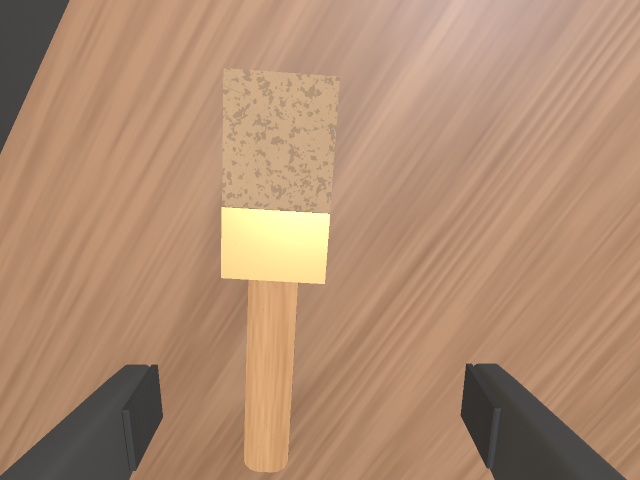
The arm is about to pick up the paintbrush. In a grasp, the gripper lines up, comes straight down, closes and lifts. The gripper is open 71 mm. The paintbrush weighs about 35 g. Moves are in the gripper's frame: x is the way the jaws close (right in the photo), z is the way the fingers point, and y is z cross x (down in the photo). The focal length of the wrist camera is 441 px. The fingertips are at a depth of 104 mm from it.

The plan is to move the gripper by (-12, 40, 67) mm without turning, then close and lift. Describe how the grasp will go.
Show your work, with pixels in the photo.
Open fingertips: (195, 378) and (369, 378)
Their height above the table: 5 mm
Way in: clear.
The fingers overlap it by 7 mm from their tips.
Width at the pads: 17 mm
Once gripped, the pads press on it head-on.
Weight: about 35 g
Center of mass: (275, 264), 49 mm horizontally from the middle of where it's gripped
The pads can hold that.
Answer: It's held firmly, and lifts cleanly.
